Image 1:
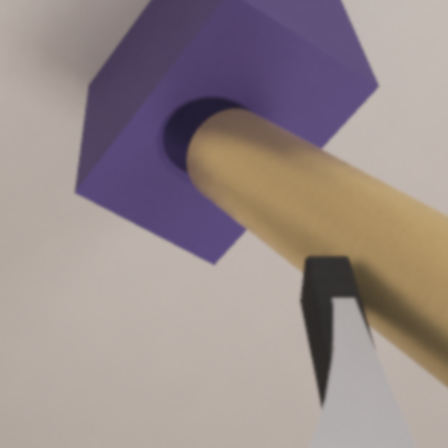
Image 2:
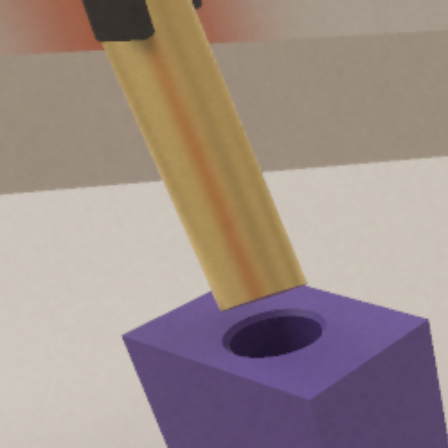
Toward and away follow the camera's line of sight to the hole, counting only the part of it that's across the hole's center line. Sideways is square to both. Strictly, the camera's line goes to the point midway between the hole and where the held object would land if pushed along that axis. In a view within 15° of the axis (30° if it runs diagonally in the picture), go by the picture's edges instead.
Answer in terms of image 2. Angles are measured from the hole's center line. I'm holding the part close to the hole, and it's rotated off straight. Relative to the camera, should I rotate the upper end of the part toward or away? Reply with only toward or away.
toward
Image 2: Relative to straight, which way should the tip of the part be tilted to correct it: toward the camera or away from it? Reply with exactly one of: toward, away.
away
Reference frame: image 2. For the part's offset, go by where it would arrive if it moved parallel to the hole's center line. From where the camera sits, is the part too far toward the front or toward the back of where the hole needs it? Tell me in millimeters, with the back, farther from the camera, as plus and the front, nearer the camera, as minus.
+3.9 mm
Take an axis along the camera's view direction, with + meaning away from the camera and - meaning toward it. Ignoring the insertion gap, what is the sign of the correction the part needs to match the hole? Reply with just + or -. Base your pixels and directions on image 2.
-
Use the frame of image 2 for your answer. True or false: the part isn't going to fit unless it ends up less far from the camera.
True
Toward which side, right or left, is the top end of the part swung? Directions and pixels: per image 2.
left
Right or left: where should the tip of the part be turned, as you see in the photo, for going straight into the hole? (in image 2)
left
